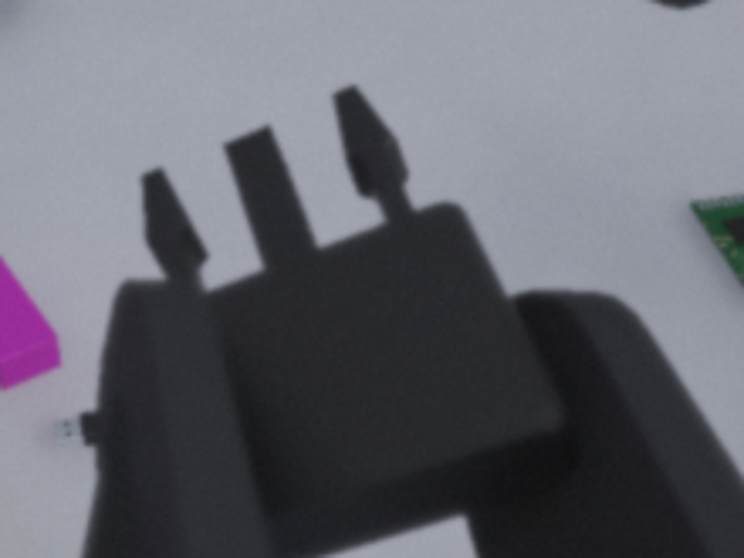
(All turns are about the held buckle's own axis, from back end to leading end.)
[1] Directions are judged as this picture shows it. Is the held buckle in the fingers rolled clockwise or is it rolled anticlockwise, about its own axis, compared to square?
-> anticlockwise
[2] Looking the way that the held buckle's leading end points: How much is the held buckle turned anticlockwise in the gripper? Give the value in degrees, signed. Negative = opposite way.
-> 31
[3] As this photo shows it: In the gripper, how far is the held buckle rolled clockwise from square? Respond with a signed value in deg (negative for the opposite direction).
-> -31
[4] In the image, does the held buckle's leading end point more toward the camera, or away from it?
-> away
